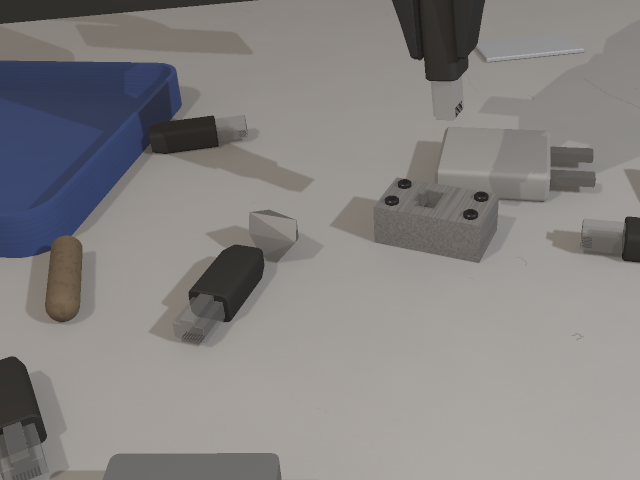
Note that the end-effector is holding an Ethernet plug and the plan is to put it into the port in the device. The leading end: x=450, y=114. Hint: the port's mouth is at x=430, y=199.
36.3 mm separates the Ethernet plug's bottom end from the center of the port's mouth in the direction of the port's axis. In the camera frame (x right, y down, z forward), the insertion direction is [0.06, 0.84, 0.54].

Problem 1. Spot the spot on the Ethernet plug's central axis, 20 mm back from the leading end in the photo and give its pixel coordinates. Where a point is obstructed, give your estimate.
x=446, y=60
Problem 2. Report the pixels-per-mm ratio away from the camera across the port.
1.3
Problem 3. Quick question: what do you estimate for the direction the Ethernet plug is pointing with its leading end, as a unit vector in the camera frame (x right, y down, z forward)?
[0.14, 0.87, 0.47]
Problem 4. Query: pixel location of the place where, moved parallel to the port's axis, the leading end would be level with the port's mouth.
x=448, y=202
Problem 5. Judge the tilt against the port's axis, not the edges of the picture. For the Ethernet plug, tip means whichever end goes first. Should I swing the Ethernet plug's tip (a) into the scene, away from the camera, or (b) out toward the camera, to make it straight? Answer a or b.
a
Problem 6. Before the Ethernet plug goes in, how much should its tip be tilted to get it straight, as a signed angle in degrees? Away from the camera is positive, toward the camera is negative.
+3.5°
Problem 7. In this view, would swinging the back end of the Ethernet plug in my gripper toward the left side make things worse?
Yes
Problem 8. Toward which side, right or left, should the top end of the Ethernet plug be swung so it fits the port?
right
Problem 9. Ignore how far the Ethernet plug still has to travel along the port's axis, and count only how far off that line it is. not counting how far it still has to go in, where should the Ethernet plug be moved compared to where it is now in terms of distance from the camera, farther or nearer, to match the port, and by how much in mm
farther, 1.9 mm
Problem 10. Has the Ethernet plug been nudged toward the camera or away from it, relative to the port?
Toward it
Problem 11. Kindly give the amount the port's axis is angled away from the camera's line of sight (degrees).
60.1
